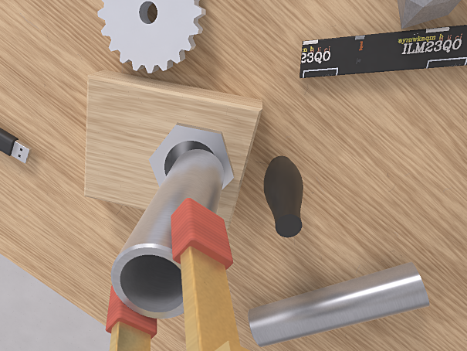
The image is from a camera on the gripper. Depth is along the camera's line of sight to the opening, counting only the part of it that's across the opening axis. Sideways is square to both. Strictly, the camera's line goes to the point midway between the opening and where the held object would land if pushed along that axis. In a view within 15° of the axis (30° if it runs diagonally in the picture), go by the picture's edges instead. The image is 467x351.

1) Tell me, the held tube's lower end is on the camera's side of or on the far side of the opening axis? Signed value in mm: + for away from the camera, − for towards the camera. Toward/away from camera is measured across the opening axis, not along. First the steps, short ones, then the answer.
Tip at [197, 176], opening at [190, 168]
Gap along the axis ≈ 1.4 mm
Pushed straight in, it lands at [197, 175]
Its miss has a component of 3.5 px away from the camera
Scale that way ≈ 1.63 px/mm
Offset = 3.5 / 1.63 = 2.1 mm
Final answer: 2.1
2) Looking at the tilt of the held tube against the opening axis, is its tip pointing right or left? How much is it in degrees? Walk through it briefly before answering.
Tip at [197, 176]
50 mm back along its center line: [184, 209]
If it were straight, that would be at [184, 209]
The difference has a component of 0.0 px right
At about 2.02 px/mm, that's 0.0 / 2.02 = 0.0 mm
Its rear end leans asin(0.0 / 50) = 0° that way
Final answer: 0 degrees
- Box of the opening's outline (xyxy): [164, 140, 217, 194]
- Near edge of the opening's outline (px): [201, 143]
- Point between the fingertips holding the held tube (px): [163, 256]
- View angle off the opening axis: 19 degrees
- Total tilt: 0 degrees
